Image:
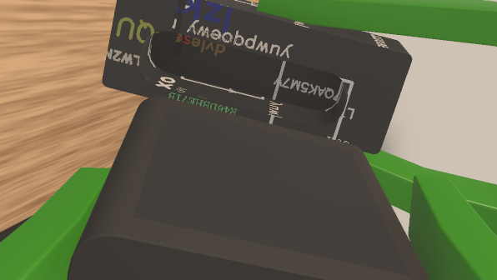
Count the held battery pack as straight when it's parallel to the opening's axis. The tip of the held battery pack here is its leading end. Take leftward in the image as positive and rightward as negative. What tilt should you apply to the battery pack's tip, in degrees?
-6°

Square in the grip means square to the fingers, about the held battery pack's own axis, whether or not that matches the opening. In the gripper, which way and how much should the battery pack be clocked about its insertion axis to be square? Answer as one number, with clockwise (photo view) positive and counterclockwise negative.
-17°

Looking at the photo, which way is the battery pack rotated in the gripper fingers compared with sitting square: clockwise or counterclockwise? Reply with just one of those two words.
clockwise

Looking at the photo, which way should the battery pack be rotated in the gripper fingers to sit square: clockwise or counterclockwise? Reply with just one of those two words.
counterclockwise

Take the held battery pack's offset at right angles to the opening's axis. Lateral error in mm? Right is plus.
6 mm

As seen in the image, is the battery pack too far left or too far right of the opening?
Too far right

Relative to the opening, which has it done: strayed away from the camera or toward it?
away

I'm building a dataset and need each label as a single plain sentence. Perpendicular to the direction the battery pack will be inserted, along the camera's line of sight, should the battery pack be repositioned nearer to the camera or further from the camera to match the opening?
It should be repositioned nearer to the camera.

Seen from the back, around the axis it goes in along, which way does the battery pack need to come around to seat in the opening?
Counterclockwise

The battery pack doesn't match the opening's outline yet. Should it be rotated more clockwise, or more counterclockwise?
It should be rotated more counterclockwise.
